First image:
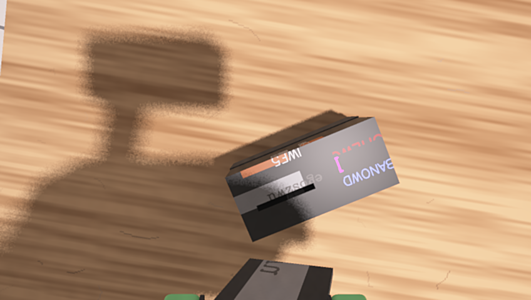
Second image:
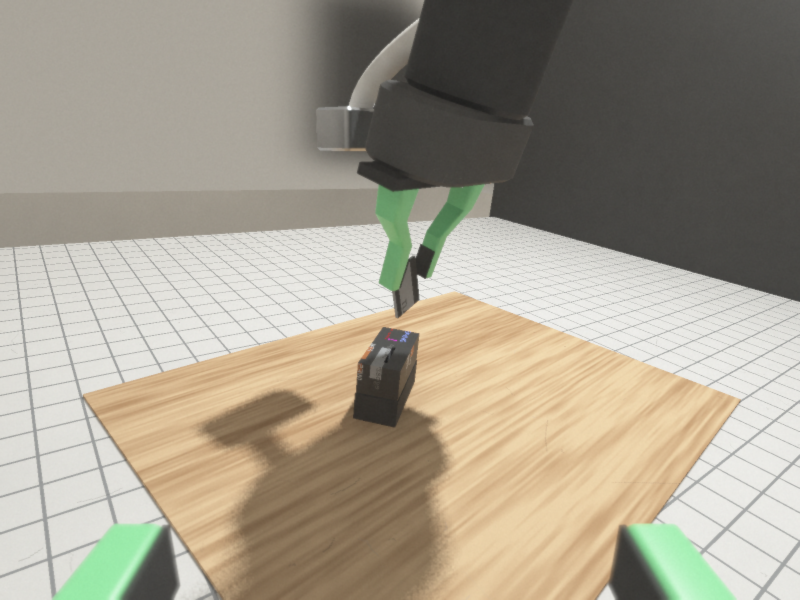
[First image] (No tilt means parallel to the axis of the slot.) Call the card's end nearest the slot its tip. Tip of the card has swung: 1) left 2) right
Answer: 2
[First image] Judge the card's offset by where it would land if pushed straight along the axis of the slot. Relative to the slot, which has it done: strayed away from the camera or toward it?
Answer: away
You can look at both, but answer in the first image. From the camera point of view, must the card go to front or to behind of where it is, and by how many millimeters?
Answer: To front, 10.7 mm
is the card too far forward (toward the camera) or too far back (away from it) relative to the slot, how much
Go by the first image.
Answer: too far back, 10.7 mm
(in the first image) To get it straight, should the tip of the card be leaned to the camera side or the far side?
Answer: Lean it 6° to the camera side.
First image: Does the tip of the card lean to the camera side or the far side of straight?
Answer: It leans to the far side, by 6°.
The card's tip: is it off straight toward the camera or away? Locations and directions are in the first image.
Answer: Away, by 6°.
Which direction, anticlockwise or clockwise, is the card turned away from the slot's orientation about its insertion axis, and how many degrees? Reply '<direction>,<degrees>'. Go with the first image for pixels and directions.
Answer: clockwise,22
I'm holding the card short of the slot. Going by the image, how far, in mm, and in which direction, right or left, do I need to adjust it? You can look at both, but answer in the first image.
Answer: 3.3 mm, right
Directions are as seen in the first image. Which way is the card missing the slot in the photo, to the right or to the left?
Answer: It's missing it to the left.
